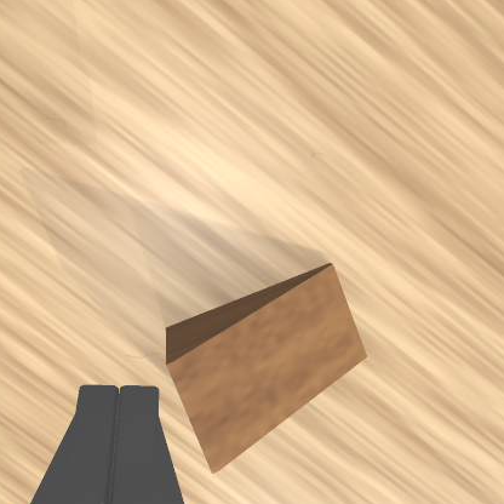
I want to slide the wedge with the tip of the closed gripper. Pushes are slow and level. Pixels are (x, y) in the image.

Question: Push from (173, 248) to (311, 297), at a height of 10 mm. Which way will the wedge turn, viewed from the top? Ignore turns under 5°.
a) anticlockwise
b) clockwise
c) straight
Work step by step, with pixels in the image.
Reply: In the image, it goes mostly right.
The center of mass is at (247, 362).
The push's line passes above the center of mass.
Pushing right, above the center of mass, turns it clockwise.
Answer: b
